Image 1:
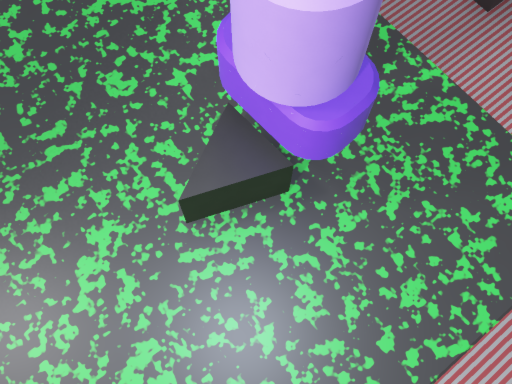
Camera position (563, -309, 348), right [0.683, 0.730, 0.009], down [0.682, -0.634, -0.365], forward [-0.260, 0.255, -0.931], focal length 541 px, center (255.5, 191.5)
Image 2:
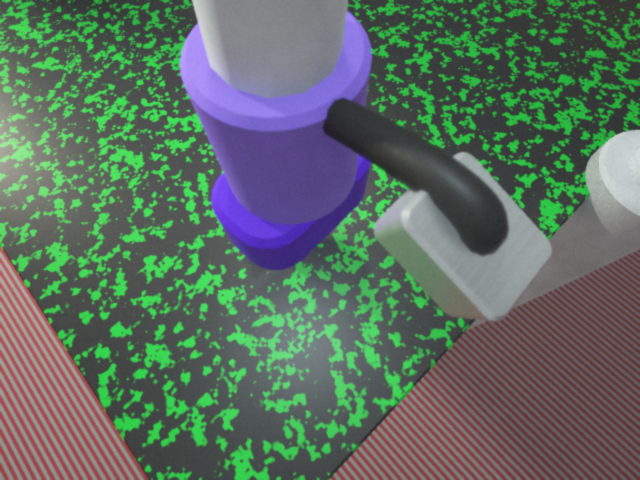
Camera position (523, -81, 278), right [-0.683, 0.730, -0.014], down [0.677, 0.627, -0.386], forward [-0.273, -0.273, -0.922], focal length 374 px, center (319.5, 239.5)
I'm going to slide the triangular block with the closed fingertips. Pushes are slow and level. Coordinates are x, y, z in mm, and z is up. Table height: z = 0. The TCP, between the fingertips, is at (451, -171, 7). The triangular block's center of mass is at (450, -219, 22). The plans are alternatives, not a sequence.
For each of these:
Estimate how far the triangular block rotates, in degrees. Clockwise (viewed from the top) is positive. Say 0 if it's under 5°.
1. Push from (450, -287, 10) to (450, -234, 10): 0
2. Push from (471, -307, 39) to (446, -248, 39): 11
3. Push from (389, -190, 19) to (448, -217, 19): 51
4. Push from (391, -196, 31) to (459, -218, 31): 50
